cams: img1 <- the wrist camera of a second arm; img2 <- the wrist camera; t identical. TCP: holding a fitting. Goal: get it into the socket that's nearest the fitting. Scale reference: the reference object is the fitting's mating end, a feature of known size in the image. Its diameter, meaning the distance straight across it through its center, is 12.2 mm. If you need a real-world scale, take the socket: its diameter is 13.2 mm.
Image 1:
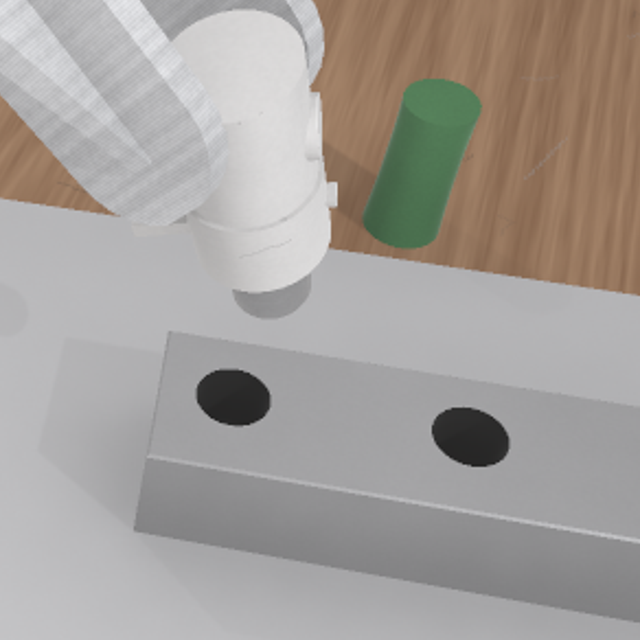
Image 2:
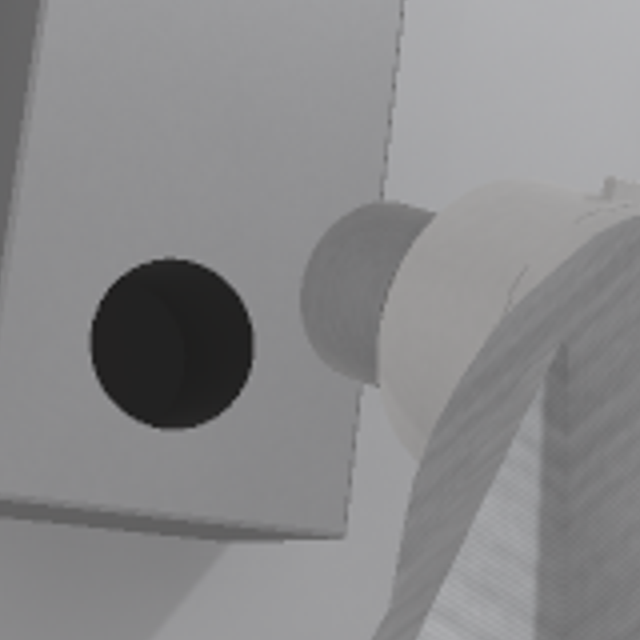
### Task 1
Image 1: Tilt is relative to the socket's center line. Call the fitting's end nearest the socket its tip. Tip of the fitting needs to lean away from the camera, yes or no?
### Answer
No
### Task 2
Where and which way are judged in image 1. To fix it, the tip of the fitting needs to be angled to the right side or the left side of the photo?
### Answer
It needs to be angled to the left side.
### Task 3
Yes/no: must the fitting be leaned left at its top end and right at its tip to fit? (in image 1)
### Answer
no
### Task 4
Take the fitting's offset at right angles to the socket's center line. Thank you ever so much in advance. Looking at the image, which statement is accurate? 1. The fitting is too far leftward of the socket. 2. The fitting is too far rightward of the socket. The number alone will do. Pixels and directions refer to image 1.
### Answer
2
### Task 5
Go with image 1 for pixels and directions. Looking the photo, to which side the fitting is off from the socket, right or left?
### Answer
Right
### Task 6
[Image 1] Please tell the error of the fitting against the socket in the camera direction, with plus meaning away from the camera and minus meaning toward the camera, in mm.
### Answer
-1.8 mm
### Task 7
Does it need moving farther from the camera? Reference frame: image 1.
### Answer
Yes.
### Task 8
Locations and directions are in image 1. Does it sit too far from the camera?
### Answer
No.
